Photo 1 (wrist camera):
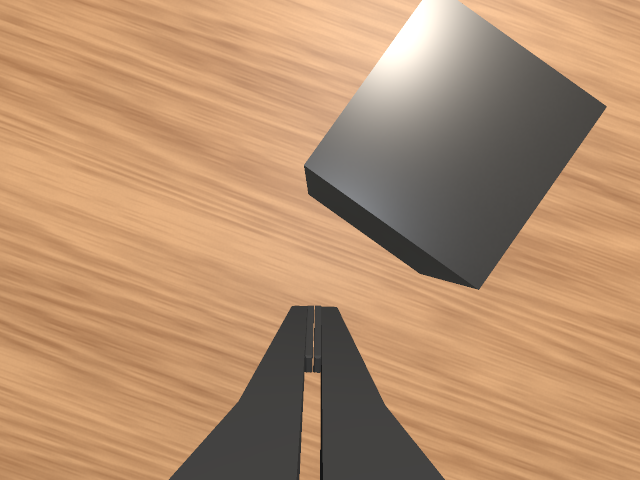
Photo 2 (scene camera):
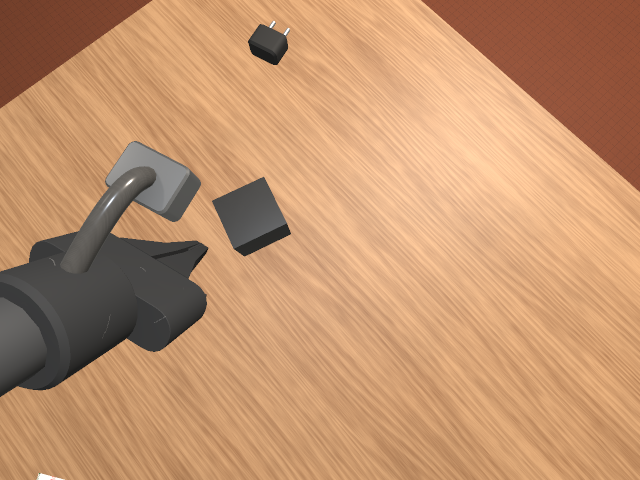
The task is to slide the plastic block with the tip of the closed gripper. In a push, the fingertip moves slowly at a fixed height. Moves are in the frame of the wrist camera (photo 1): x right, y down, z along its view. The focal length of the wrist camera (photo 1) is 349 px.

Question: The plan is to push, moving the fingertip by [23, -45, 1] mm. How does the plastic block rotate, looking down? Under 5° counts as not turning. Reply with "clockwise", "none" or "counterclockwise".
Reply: clockwise

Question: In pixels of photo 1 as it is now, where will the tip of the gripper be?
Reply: [384, 175]
